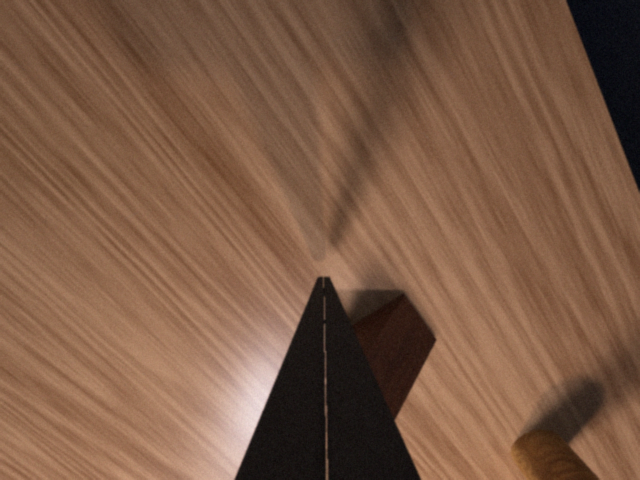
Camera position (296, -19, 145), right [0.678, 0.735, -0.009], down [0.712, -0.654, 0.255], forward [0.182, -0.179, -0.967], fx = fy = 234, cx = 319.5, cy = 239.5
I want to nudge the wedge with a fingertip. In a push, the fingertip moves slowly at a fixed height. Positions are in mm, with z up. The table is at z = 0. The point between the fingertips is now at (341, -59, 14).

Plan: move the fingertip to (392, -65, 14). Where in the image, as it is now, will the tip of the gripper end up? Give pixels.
(369, 339)

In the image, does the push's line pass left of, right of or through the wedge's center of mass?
Through it

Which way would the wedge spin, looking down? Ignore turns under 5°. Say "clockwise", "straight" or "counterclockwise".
straight
